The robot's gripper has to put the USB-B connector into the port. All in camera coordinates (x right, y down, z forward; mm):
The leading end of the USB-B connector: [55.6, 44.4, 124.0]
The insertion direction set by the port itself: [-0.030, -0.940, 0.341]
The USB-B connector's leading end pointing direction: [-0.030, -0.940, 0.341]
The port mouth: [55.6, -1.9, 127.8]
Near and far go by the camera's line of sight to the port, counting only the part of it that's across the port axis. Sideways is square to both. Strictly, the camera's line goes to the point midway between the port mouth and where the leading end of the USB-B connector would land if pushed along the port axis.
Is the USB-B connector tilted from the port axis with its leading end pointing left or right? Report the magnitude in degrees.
0 deg

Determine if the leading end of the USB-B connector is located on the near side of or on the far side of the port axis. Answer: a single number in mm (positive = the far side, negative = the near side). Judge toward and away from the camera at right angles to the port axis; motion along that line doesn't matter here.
10.6

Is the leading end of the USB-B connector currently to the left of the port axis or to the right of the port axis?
Left
